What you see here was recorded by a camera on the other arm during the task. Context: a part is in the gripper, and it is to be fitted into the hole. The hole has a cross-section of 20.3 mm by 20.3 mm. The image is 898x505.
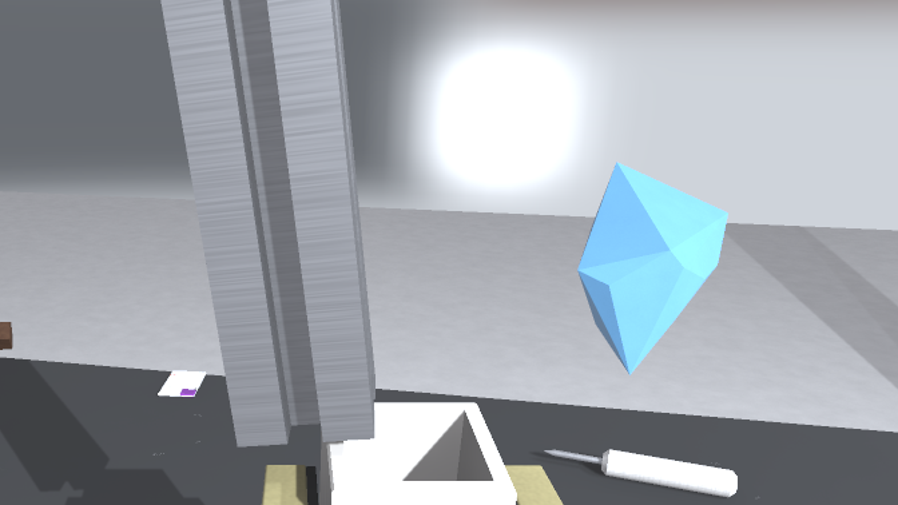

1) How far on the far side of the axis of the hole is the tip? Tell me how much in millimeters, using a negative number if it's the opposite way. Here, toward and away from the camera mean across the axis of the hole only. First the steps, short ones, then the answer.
Tip at [310, 410], hole at [411, 442]
Gap along the axis ≈ 2.4 mm
Pushed straight in, it lands at [310, 424]
Its miss has a component of 11.4 px away from the camera
Scale that way ≈ 3.35 px/mm
Offset = 11.4 / 3.35 = 3.4 mm
Final answer: +3.4

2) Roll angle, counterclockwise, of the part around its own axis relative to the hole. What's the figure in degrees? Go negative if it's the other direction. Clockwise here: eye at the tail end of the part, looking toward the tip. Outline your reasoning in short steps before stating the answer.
Across its tip, its midline runs from [247, 415] to [375, 406]
Matched to the hole, that would run from [246, 418] to [374, 403]
So it's rolled about 6° clockwise
Final answer: -6

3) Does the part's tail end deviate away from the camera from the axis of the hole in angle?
Yes

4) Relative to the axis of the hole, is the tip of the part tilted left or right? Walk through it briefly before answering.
Tip at [310, 410]
50 mm back along its center line: [266, 77]
If it were straight, that would be at [318, 75]
The difference has a component of 53.3 px left
At about 7.57 px/mm, that's 53.3 / 7.57 = 7.0 mm
Its tail end leans asin(7.0 / 50) = 8° that way, so its tip points right
Final answer: Right

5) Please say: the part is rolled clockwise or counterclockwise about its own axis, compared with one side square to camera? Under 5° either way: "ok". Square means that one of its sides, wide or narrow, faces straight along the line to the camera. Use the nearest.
Clockwise

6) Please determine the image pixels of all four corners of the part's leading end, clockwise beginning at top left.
[256, 387], [375, 378], [374, 438], [237, 447]

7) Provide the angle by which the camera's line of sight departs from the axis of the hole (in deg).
59°

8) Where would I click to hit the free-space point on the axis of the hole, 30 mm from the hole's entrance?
[427, 253]

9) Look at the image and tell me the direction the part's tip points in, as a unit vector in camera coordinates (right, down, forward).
[0.13, 0.92, 0.38]
